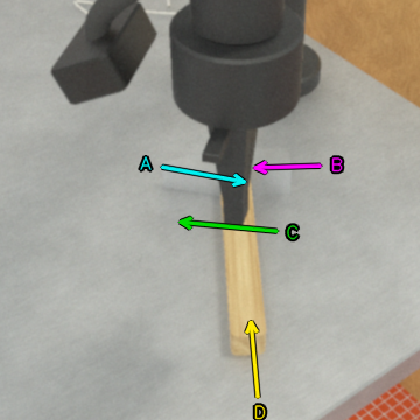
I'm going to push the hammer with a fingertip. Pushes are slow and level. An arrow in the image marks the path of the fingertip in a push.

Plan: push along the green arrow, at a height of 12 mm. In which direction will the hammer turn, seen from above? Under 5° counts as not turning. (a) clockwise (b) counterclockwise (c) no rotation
a
